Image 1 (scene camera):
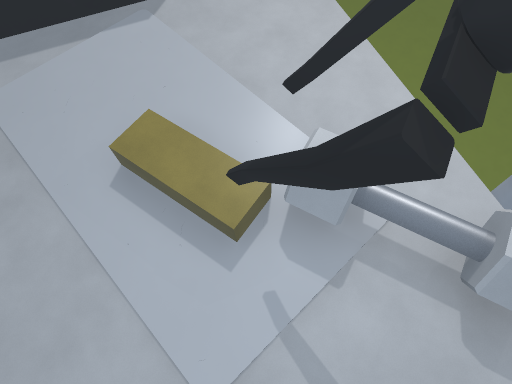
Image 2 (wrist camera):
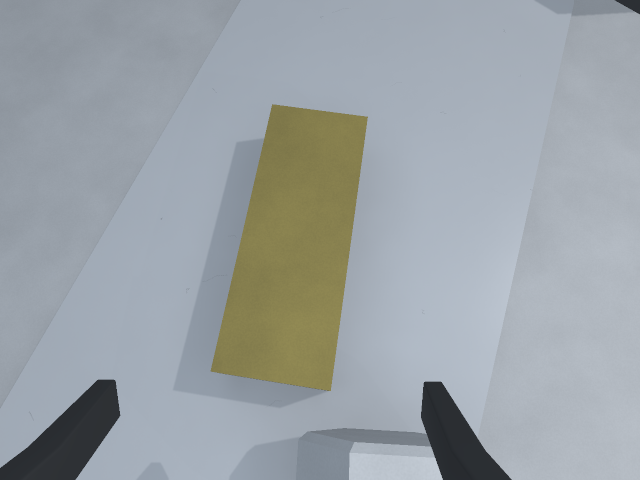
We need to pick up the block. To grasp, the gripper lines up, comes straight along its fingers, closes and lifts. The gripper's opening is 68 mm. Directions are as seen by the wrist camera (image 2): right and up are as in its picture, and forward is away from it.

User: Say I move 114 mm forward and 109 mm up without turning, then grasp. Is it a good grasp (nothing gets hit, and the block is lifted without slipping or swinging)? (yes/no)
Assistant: no

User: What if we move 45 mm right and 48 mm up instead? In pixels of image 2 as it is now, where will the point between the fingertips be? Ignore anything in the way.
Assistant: (469, 186)

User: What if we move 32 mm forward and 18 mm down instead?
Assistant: (282, 419)
